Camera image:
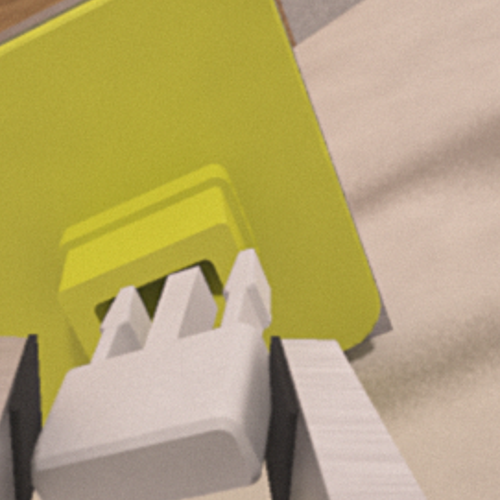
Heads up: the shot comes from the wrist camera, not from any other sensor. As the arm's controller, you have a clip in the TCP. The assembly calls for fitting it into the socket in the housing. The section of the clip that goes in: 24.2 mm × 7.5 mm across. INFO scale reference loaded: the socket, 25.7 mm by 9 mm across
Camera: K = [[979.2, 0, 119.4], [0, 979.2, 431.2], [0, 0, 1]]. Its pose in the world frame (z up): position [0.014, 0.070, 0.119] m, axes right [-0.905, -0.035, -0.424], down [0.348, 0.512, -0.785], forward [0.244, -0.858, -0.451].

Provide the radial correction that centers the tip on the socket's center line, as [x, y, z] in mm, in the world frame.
[13.0, 0.0, -16.5]

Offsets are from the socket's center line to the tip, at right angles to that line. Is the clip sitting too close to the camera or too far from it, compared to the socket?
Too close

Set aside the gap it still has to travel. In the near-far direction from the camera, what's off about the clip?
It's too near the camera.

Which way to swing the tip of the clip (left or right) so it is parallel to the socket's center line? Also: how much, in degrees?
10° left

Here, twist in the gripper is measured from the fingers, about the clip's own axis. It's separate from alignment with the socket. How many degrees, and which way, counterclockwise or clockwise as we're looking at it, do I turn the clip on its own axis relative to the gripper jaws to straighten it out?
25 degrees clockwise

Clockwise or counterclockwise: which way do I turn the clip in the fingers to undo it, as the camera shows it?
clockwise

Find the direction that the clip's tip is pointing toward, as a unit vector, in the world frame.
[-0.22, -0.98, 0.05]
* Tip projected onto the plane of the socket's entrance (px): [186, 200]

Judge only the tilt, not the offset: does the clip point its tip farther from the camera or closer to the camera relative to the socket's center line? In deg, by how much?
7° closer

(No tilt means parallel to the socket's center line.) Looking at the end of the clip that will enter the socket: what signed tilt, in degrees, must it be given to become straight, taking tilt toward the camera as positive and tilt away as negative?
-7°

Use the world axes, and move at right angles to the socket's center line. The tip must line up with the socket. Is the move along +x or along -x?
+x
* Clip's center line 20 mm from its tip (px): [171, 365]
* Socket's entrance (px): [159, 301]
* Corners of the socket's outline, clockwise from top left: [91, 306], [210, 256], [227, 295], [110, 343]
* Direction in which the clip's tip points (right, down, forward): [0.21, -0.61, 0.76]
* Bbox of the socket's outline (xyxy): [91, 256, 227, 343]
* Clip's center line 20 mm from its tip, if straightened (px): [198, 349]
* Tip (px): [193, 290]
